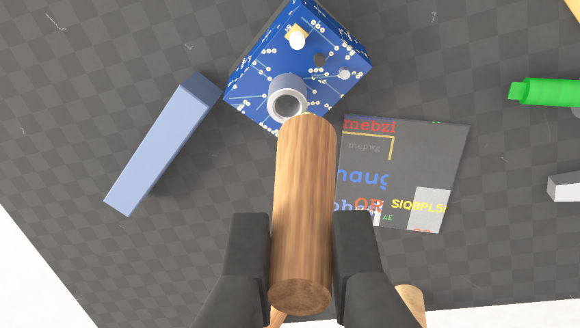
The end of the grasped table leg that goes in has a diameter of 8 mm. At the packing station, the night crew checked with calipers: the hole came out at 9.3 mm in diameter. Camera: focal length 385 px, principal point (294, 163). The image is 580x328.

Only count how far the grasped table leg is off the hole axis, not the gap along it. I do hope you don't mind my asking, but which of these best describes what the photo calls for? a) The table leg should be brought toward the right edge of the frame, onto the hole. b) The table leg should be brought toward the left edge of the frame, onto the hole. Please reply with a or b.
b

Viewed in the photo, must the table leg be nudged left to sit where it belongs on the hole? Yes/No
Yes

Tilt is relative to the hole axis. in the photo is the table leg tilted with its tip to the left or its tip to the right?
right

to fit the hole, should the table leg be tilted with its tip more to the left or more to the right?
left

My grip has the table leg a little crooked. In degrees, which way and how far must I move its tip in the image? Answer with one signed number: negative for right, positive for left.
3°

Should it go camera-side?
Yes.

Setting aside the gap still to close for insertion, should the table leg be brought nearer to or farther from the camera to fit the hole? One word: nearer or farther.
nearer
